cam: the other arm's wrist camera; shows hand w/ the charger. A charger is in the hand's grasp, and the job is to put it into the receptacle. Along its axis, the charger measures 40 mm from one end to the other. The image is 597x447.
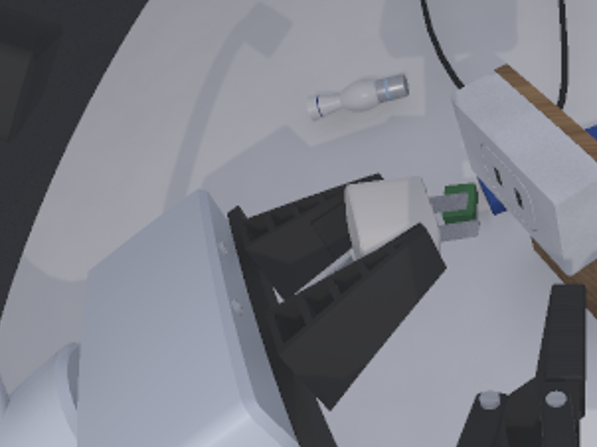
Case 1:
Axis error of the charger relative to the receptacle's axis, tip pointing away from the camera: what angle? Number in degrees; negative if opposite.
8

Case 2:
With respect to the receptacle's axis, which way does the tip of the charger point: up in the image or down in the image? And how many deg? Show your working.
Tip at (473, 214)
30 mm back along its center line: (382, 227)
If it were straight, that would be at (395, 264)
The difference has a component of 37.4 px up in the image
At about 3.17 px/mm, that's 37.4 / 3.17 = 11.8 mm
Its back end leans asin(11.8 / 30) = 23° that way, so its tip points down in the image
Answer: 23° down

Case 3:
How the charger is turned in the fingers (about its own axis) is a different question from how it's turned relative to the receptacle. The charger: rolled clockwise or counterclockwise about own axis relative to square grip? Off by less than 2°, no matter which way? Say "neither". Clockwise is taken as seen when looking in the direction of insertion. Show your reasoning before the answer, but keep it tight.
Across its tip, its midline runs from (466, 199) to (479, 229)
Square in the fingers, that would run from (466, 204) to (480, 224)
So it's rolled about 19° clockwise
Answer: clockwise

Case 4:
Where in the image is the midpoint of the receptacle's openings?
(508, 187)

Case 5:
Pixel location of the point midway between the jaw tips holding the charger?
(410, 217)

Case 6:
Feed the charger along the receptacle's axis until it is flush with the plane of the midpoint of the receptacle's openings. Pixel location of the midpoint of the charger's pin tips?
(509, 191)

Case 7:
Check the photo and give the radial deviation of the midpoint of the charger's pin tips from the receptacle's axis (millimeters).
1.7

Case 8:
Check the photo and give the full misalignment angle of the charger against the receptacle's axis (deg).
24
